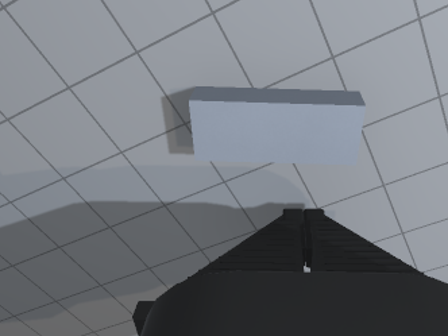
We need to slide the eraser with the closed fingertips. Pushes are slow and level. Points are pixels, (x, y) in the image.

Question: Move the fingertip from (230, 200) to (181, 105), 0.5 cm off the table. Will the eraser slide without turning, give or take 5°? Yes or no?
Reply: No
